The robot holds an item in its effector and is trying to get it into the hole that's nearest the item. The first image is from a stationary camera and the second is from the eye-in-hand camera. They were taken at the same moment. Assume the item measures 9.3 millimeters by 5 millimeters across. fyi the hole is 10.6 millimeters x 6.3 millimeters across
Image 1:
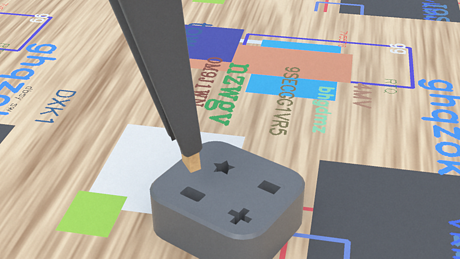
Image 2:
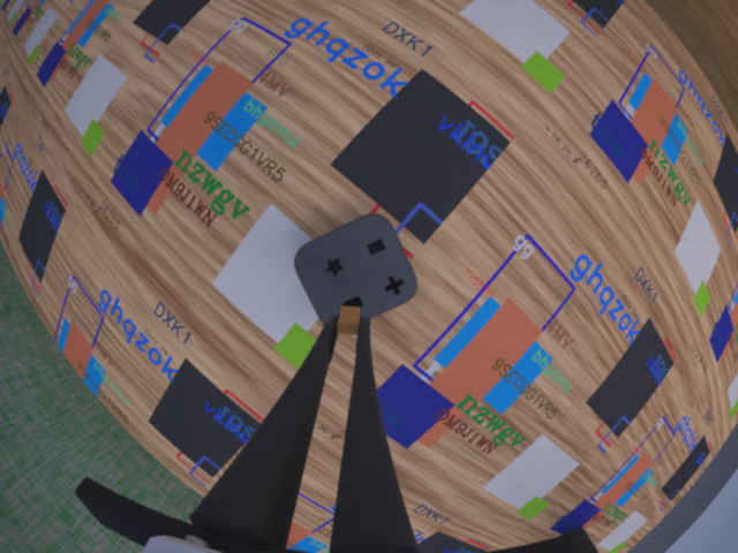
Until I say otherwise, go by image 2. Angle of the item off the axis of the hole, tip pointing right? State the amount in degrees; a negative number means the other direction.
-1.7
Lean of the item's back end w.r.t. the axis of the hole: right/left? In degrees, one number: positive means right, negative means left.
1.7
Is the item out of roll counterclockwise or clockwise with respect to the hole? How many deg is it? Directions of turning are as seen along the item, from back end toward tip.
Clockwise, 28.3 degrees
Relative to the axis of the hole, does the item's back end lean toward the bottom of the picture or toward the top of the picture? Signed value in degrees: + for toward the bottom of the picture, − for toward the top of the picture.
4.8
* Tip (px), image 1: (191, 164)
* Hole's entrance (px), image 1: (192, 194)
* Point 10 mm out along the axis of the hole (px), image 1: (191, 176)
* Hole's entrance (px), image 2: (352, 304)
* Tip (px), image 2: (350, 311)
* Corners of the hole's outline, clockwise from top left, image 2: (341, 303), (358, 295), (363, 305), (346, 313)
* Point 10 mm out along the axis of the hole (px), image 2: (351, 308)
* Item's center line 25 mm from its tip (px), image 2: (347, 328)
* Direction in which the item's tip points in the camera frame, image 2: [-0.01, -0.20, 0.98]
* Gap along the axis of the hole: 16.6 mm
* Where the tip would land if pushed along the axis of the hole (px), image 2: (353, 304)
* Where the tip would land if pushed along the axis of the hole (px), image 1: (192, 194)
